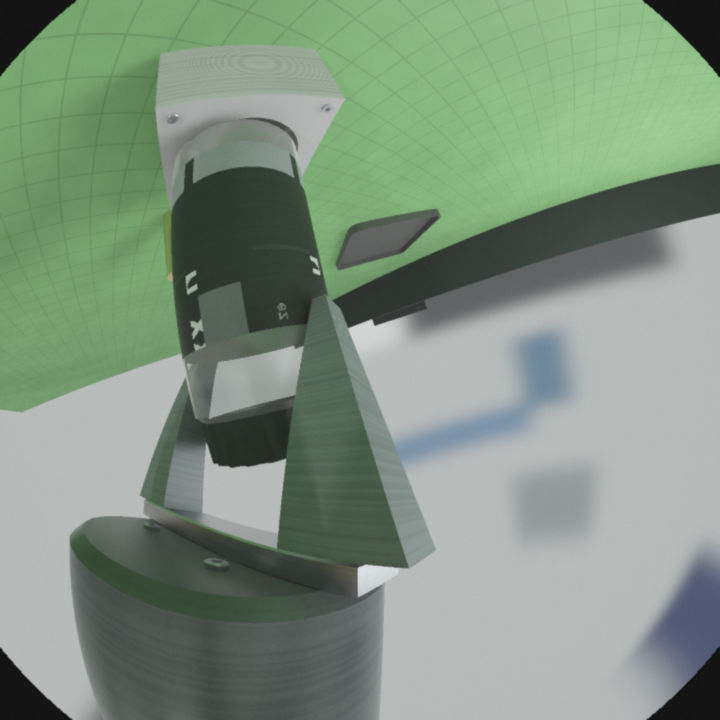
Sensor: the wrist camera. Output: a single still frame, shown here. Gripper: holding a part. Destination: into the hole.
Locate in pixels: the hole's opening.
[239, 161]

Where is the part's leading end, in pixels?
[235, 162]

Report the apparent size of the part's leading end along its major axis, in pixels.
113

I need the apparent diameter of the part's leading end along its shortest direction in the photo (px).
73

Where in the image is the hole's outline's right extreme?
[298, 147]

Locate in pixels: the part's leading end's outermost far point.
[243, 193]

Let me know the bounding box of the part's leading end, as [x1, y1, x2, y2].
[179, 120, 290, 196]

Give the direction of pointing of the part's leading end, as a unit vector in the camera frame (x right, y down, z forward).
[-0.23, -0.97, 0.00]

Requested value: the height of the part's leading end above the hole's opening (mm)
4

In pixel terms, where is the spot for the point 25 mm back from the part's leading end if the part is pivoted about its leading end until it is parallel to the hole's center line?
[247, 209]

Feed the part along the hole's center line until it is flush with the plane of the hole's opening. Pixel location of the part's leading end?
[233, 155]

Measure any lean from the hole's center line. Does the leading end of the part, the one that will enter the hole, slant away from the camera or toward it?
away

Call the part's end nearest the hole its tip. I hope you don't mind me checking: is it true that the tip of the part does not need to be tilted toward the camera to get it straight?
No

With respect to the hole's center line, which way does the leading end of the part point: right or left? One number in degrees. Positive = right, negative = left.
7

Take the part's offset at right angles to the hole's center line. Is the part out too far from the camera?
No

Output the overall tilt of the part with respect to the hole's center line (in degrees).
8
